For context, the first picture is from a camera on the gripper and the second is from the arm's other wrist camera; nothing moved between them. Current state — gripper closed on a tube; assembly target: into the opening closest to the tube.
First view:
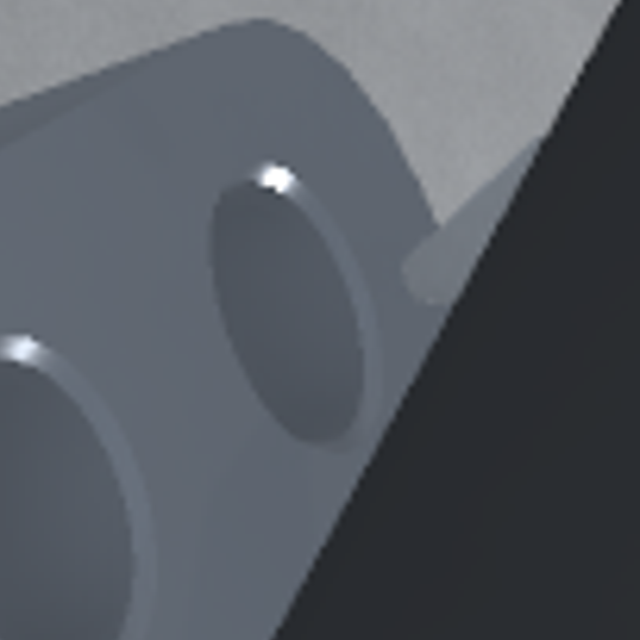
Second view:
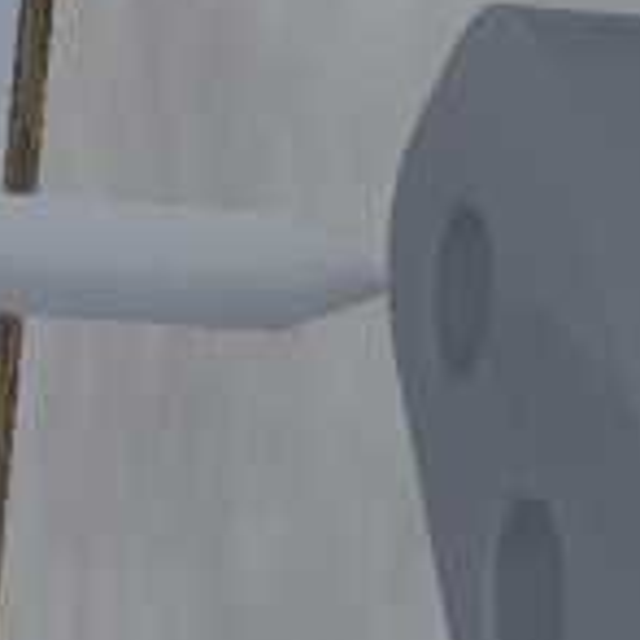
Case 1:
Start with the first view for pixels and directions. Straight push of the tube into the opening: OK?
Yes. It's lined up and straight, so push it straight in.
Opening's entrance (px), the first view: (299, 307)
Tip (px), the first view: (415, 280)
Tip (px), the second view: (384, 280)
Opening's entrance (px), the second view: (456, 291)
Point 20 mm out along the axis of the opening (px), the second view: (169, 271)
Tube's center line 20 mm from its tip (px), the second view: (95, 260)
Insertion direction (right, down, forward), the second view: [1.00, 0.07, 0.06]
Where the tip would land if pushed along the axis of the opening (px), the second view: (458, 286)
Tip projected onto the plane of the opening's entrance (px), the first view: (305, 318)
